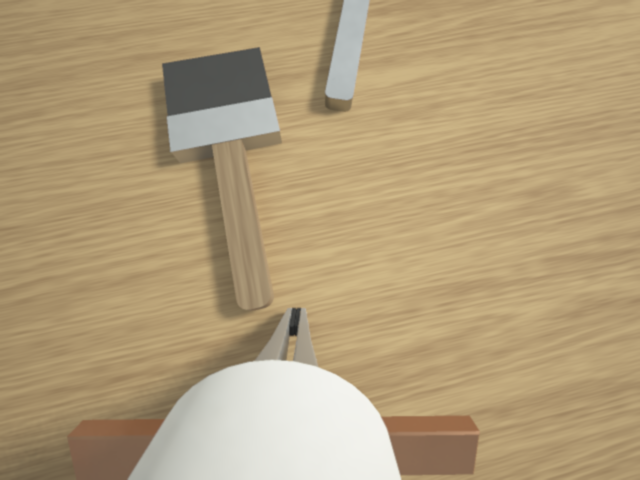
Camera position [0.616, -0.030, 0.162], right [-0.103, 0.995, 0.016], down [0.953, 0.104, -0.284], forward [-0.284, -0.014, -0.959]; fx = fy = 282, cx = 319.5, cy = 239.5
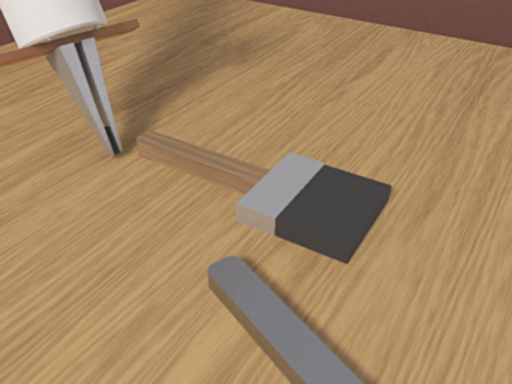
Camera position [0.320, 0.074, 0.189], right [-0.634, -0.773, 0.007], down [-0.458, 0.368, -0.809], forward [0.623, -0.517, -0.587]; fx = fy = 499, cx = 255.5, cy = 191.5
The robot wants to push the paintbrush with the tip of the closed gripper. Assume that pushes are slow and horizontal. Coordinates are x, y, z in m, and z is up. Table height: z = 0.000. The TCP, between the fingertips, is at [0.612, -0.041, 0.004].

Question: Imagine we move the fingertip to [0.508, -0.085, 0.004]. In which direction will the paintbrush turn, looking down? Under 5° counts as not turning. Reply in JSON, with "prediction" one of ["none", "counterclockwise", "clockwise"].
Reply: {"prediction": "none"}

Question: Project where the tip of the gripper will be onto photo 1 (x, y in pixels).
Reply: [249, 140]
